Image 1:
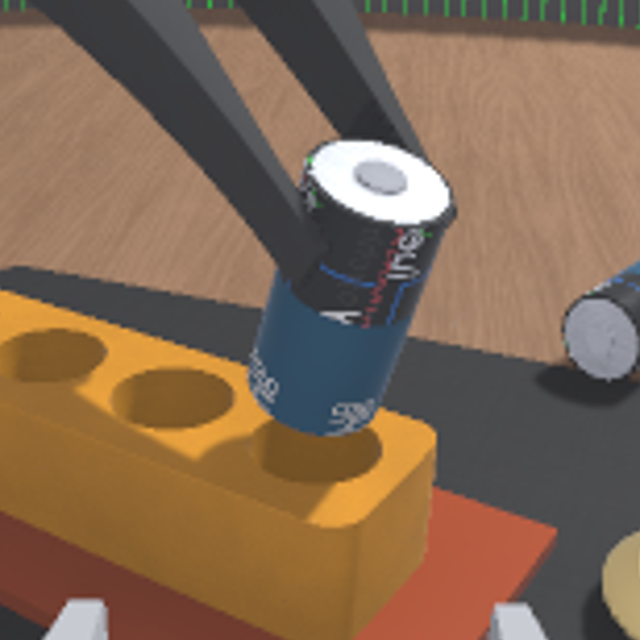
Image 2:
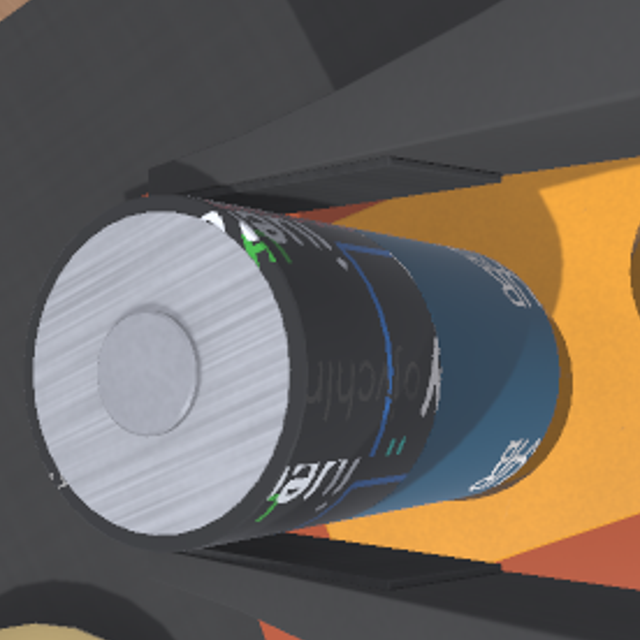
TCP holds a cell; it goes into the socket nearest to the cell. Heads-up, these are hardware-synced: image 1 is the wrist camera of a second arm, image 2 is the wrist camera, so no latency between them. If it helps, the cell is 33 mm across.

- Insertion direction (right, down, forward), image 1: [0.06, 0.89, 0.46]

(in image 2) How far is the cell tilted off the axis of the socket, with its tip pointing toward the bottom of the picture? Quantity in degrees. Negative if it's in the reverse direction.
-1
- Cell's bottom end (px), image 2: [439, 373]
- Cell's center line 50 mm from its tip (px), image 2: [221, 373]
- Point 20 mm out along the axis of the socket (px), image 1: [318, 375]

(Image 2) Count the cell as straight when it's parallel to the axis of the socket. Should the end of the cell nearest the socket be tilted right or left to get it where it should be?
left

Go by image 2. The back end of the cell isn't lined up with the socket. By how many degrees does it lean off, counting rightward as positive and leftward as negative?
-18°
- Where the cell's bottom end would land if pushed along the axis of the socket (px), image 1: [311, 447]
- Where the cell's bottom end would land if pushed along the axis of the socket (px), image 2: [454, 376]
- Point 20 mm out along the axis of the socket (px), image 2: [434, 380]
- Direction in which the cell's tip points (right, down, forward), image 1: [-0.11, 0.73, 0.67]
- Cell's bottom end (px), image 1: [313, 387]
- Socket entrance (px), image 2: [451, 383]
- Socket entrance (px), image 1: [315, 446]
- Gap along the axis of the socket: 1.68 cm

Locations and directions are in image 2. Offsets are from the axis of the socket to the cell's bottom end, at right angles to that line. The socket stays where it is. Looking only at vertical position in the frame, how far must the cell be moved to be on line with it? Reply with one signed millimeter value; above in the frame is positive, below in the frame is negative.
-1.0 mm

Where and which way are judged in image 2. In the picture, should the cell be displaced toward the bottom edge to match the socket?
Yes
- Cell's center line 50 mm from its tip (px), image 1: [367, 221]
